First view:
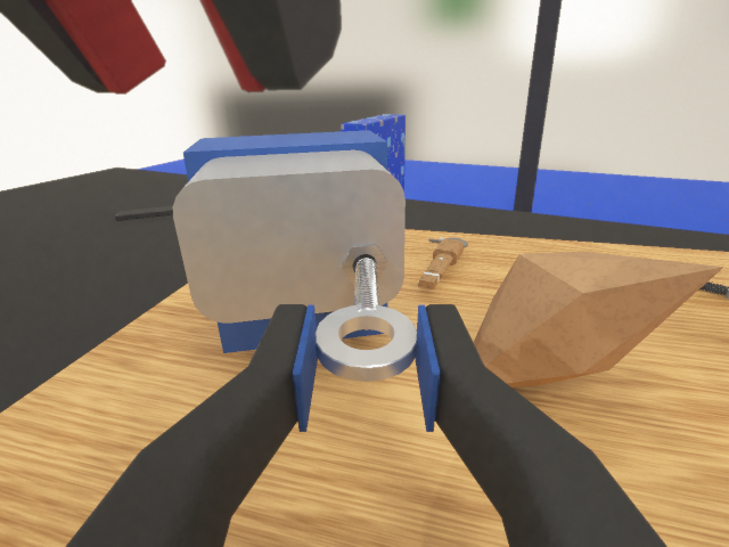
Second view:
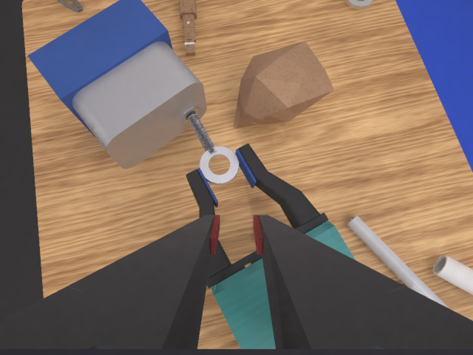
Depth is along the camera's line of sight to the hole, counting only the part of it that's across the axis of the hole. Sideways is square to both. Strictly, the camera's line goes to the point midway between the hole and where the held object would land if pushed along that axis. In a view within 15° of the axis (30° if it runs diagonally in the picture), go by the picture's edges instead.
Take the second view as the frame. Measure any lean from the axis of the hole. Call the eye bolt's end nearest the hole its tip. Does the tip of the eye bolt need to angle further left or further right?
Further left
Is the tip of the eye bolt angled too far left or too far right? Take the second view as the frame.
Too far right
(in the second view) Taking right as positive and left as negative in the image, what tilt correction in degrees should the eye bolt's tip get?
-11°
